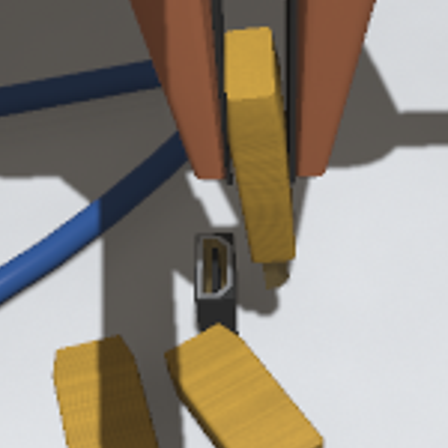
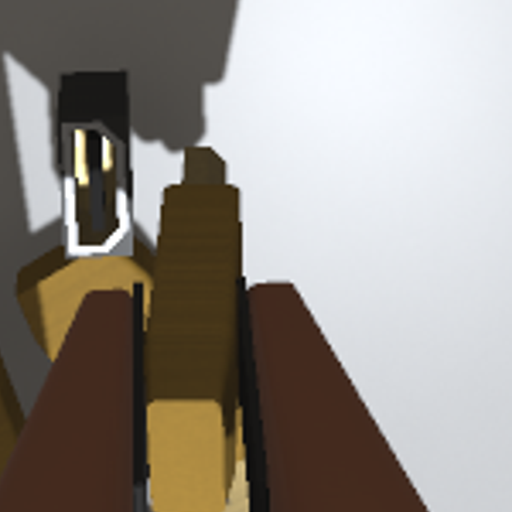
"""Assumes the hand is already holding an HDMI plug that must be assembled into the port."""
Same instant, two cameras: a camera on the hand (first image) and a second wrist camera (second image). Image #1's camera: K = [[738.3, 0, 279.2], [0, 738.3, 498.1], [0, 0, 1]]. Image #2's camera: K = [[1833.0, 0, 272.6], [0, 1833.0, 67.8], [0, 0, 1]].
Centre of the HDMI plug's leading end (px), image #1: (276, 259)
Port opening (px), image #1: (214, 265)
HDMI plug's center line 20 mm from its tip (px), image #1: (266, 183)
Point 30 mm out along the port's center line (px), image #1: (198, 132)
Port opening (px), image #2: (95, 188)
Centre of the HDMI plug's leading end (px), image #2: (207, 199)
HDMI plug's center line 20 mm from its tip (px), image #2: (198, 306)
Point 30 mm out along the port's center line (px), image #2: (89, 326)
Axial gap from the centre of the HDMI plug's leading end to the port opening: 2.2 mm
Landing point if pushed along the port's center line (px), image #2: (206, 190)
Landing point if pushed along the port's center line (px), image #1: (276, 266)
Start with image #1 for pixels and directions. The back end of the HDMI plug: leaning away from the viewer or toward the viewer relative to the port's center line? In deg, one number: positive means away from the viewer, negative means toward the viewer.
-6
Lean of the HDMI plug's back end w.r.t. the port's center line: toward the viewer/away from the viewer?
Toward
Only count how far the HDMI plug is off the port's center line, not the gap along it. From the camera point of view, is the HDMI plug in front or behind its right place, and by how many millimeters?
In front, 1.3 mm
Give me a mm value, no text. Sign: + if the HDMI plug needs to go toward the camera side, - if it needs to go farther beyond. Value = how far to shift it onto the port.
-1.3
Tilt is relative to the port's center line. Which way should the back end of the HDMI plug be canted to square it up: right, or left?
It should be canted right.
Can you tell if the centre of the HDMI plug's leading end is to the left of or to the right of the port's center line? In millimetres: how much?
12.3 mm right
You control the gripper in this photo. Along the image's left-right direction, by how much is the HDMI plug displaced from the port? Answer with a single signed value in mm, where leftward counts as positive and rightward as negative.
-12.3 mm
